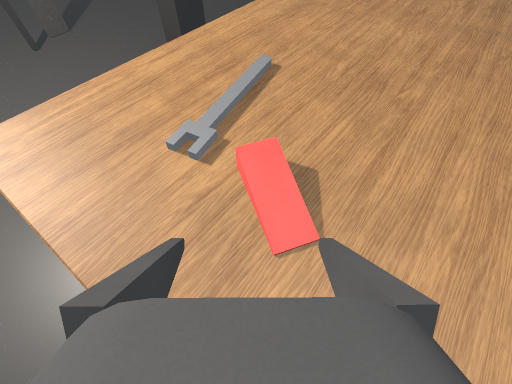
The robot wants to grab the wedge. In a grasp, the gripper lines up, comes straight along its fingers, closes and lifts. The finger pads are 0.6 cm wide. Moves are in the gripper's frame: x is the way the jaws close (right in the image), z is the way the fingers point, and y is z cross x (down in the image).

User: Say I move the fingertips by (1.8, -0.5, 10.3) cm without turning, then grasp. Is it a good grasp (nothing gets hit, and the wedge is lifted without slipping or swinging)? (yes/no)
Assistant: no

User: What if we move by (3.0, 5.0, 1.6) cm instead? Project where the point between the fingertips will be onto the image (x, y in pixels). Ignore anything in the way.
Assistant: (298, 303)

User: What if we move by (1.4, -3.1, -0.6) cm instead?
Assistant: (282, 188)

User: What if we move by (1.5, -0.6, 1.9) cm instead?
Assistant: (277, 219)

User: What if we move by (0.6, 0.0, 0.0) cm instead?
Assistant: (263, 242)
